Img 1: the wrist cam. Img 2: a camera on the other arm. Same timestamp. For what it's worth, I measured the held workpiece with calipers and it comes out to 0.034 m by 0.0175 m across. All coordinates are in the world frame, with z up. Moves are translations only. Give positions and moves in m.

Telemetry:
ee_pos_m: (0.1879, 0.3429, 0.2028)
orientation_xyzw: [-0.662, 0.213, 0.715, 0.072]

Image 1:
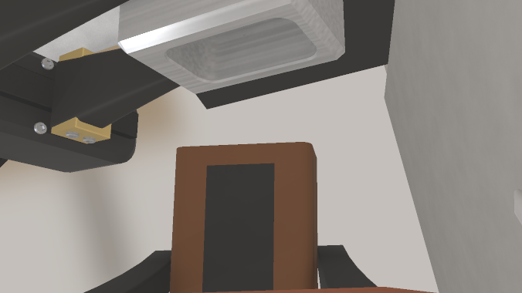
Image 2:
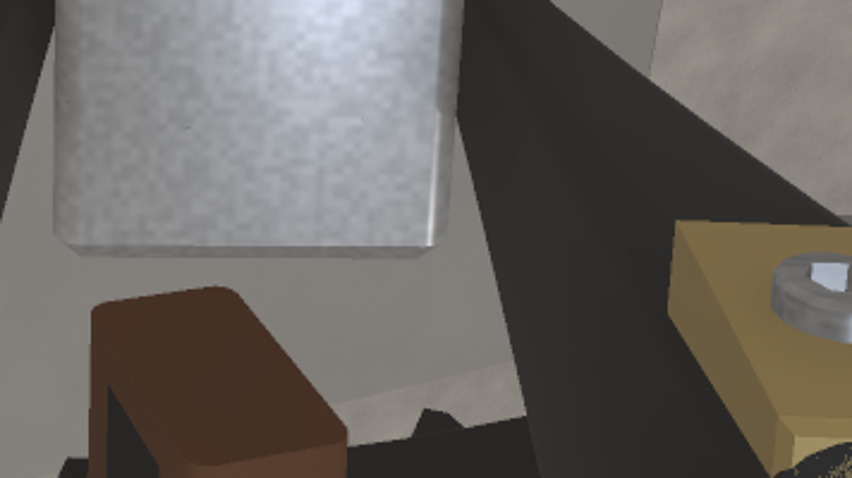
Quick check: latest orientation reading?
[-0.662, 0.213, 0.715, 0.072]
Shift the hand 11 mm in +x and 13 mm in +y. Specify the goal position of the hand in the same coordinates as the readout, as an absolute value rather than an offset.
(0.1989, 0.3559, 0.2028)
